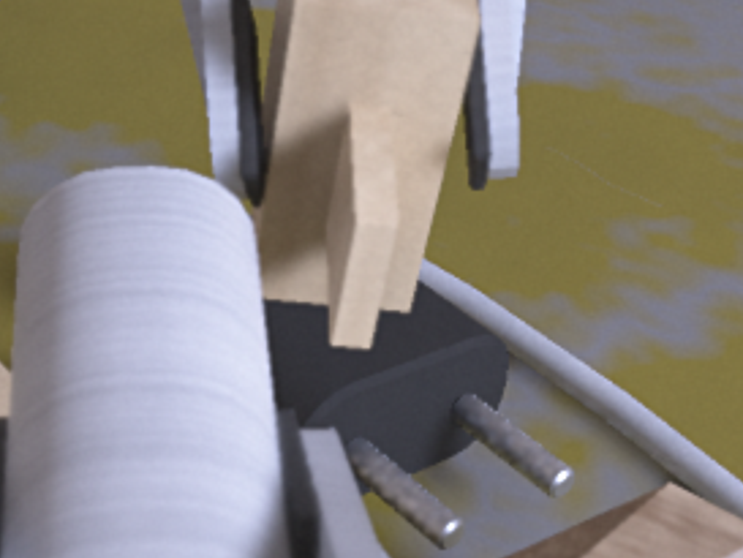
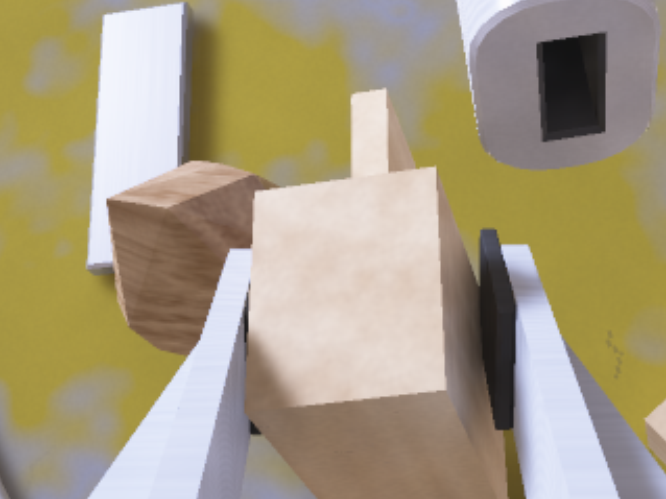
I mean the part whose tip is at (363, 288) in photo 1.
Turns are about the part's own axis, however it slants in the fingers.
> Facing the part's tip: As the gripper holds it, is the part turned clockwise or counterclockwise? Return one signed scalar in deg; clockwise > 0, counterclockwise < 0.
13
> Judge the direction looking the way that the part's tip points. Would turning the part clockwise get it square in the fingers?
Yes
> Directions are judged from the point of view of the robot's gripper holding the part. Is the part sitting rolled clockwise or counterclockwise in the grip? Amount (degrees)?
Counterclockwise, 13°
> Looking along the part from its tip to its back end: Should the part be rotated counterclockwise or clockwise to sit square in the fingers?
Counterclockwise
